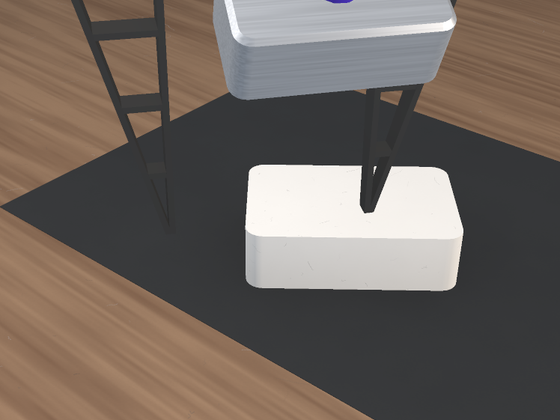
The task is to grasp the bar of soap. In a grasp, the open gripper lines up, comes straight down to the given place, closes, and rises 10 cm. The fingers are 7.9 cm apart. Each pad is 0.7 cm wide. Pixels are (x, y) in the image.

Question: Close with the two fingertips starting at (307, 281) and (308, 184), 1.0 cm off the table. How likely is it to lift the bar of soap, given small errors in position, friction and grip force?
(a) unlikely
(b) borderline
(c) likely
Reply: c
